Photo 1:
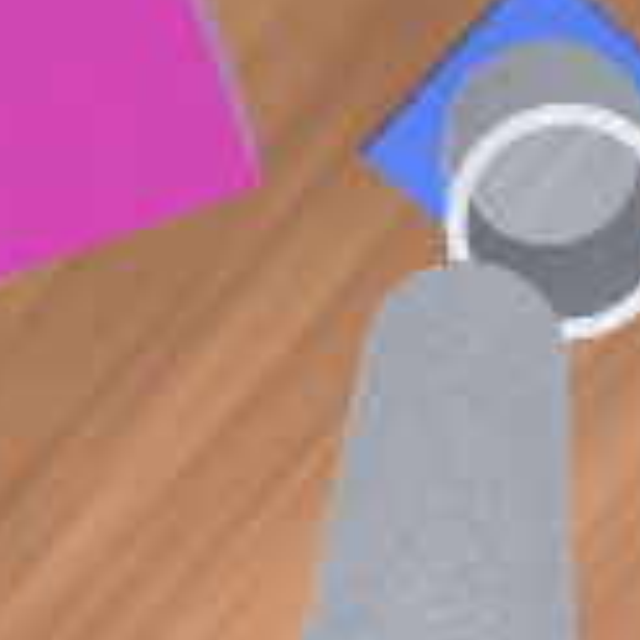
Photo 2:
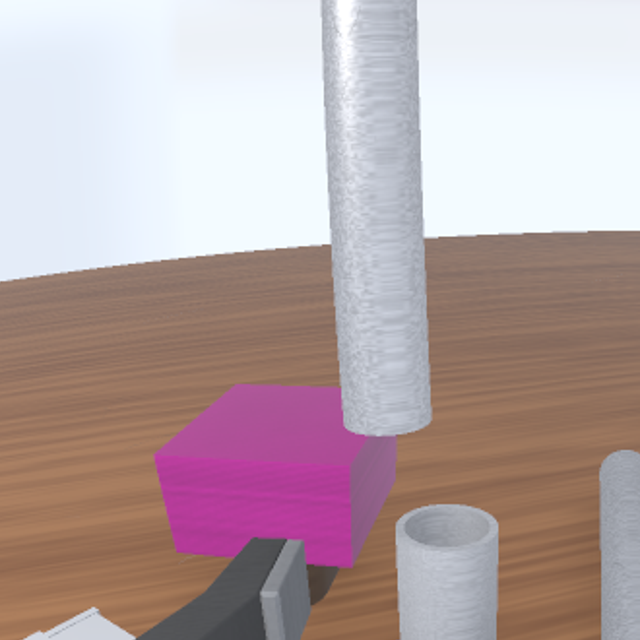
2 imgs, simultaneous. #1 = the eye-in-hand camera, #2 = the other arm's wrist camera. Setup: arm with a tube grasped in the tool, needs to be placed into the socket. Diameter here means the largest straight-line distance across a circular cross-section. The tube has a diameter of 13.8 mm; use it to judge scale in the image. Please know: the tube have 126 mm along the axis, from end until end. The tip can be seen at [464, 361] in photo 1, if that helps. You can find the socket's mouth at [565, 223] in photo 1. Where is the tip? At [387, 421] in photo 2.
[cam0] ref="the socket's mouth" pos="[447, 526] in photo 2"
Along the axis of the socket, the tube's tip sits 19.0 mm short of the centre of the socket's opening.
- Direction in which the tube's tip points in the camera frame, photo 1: [0.05, -0.34, 0.94]
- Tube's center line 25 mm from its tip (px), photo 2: [378, 261]
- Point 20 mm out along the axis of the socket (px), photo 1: [581, 289]

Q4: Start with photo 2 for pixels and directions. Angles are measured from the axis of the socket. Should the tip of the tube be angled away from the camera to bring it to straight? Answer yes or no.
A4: yes

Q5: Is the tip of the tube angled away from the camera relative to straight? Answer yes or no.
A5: no
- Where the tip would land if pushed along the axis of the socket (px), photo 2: [391, 529]

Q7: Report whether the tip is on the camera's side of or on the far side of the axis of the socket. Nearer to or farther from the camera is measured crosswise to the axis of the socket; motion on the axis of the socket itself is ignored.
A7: Camera's side

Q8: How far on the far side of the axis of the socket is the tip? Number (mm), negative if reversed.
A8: -0.6
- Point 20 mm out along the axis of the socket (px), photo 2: [446, 412]
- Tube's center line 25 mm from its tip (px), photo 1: [455, 465]

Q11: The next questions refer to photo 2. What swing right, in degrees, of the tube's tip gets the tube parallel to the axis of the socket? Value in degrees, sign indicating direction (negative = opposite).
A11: -2
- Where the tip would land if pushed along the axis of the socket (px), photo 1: [458, 294]
